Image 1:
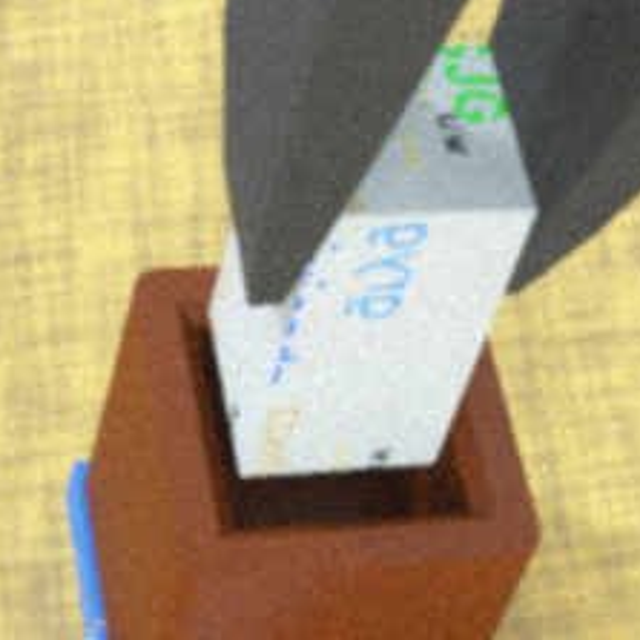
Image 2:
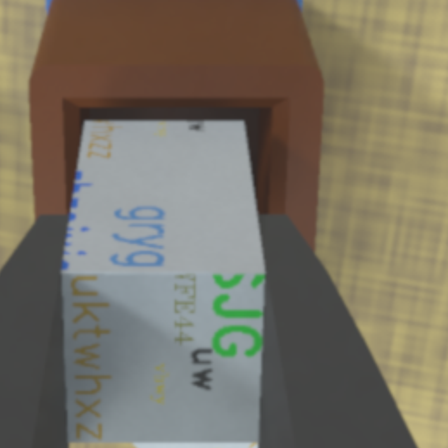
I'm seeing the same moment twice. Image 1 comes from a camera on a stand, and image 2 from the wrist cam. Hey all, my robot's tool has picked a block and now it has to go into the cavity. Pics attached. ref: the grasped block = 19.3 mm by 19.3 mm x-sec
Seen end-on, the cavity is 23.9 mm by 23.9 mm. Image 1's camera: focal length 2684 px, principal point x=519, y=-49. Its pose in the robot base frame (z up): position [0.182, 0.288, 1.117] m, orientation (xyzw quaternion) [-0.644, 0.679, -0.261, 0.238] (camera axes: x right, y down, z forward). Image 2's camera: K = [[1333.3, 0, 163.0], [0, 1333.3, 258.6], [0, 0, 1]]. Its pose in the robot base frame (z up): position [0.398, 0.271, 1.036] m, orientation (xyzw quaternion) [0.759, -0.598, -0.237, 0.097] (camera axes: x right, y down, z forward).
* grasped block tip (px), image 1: x=320, y=386
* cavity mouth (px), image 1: x=334, y=407
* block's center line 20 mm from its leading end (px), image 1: x=361, y=265
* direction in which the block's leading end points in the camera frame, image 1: [-0.25, 0.68, 0.69]
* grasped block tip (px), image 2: x=164, y=193
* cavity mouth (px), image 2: x=175, y=201
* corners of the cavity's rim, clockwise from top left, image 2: x=78, y=112, x=273, y=112, x=267, y=285, x=83, y=285
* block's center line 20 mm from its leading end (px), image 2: x=163, y=266
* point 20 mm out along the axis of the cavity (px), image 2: x=177, y=273
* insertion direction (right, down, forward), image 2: [0.00, -0.45, 0.90]
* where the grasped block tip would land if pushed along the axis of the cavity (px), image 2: x=164, y=189
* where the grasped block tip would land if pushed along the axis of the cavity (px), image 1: x=317, y=394

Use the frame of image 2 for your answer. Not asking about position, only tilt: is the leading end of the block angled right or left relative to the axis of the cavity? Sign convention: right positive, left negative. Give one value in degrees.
0.2

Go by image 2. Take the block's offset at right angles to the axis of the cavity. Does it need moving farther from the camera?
Yes.

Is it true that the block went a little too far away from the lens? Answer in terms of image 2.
No

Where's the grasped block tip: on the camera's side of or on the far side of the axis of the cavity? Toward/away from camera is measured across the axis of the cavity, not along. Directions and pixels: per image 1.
far side

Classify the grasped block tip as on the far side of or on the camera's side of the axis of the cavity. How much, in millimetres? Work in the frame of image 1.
0.8 mm to the far side
